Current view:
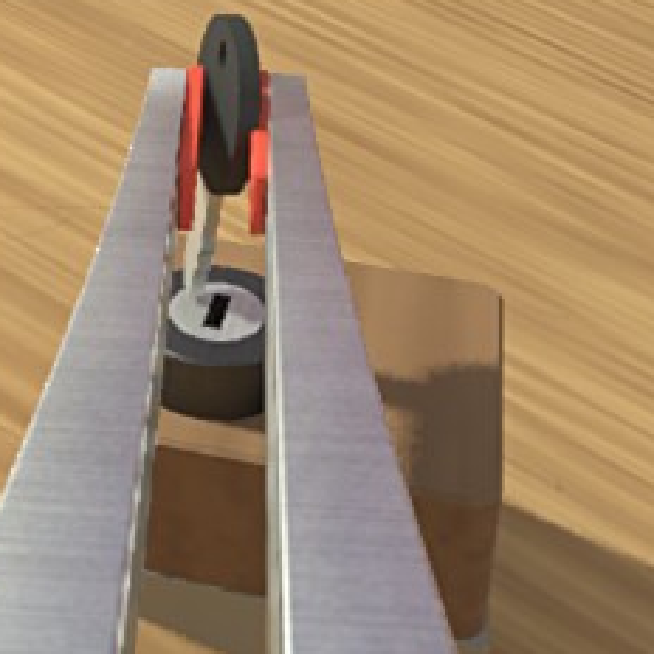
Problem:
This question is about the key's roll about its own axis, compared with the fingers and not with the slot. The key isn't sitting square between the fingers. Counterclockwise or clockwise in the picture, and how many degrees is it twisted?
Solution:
Counterclockwise, 14°
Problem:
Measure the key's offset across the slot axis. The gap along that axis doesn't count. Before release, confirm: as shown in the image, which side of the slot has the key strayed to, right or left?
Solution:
Left
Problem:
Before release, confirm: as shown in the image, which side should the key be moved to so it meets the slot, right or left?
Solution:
Right
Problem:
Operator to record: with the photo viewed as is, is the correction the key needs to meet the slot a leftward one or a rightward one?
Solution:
Rightward
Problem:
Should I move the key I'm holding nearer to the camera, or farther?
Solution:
I should move it nearer.
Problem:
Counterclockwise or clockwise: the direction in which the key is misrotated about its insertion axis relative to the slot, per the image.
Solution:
counterclockwise
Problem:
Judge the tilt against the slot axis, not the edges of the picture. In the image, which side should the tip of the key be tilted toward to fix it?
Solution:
Right
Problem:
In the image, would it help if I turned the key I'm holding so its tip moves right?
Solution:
Yes
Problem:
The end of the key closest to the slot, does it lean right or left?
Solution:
It leans left.
